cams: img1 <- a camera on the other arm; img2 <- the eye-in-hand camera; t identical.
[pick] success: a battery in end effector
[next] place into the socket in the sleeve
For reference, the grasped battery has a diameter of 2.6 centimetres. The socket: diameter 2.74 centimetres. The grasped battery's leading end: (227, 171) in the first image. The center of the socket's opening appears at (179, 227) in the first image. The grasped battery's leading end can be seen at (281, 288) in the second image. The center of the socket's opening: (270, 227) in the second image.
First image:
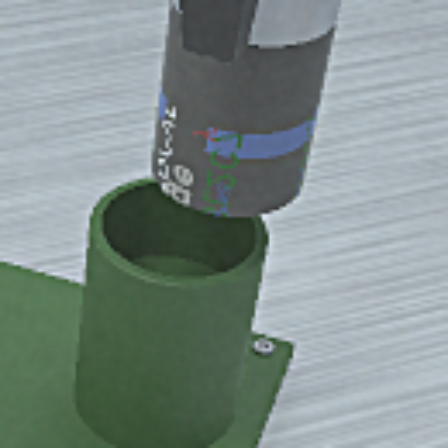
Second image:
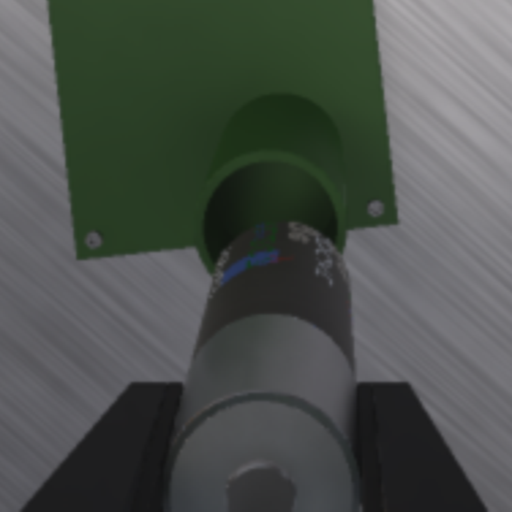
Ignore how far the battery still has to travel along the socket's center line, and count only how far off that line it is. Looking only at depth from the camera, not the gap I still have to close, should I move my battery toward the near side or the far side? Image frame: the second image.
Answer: Toward the near side.
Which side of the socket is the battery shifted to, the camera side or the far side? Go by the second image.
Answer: The far side, 5.7 mm.
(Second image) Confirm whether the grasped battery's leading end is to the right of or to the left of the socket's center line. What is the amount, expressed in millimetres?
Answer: 3.6 mm right
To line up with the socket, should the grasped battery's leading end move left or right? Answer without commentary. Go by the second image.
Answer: left
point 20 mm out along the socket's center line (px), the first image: (193, 131)
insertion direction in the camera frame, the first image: [-0.07, 0.71, 0.70]
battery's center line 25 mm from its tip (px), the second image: (273, 371)
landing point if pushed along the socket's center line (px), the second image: (284, 257)
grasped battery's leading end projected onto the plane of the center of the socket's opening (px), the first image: (217, 230)
